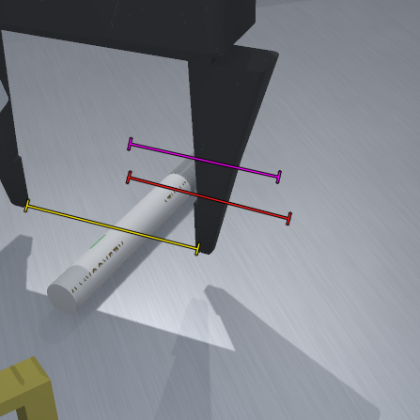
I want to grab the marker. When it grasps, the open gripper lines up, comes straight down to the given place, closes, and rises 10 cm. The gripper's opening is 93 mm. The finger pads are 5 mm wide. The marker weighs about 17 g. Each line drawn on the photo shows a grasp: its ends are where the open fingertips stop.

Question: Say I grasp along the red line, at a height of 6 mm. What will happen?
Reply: It's held firmly, and lifts cleanly.
